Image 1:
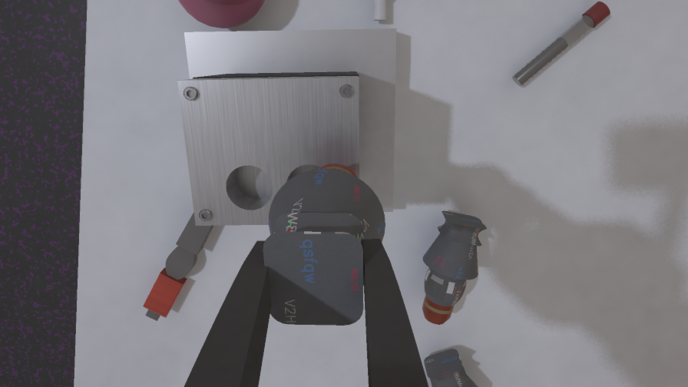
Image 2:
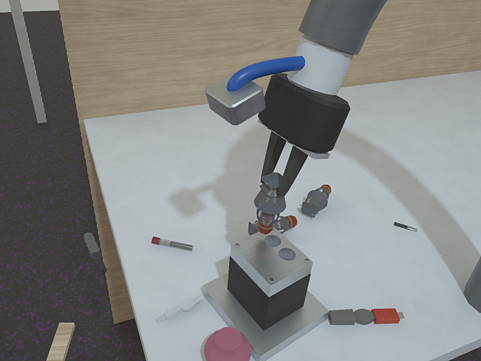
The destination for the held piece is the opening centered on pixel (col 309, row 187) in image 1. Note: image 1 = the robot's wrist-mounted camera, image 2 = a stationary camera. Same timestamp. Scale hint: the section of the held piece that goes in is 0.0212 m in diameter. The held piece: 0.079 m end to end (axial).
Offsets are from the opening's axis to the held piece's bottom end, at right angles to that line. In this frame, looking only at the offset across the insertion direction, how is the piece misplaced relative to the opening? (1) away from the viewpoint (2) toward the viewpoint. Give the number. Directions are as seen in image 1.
2

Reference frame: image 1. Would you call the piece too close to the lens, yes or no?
Yes

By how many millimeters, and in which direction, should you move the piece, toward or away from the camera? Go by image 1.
8 mm away from the camera

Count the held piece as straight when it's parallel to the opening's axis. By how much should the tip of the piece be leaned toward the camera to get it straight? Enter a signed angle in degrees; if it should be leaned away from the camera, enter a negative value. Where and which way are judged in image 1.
-3°

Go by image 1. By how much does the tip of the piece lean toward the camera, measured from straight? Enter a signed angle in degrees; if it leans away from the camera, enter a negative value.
3°

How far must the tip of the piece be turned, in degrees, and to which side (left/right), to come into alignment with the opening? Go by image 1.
2 degrees, left

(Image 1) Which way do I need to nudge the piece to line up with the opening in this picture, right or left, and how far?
Left, 11 mm

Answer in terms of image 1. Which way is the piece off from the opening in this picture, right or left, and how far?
Right, 11 mm
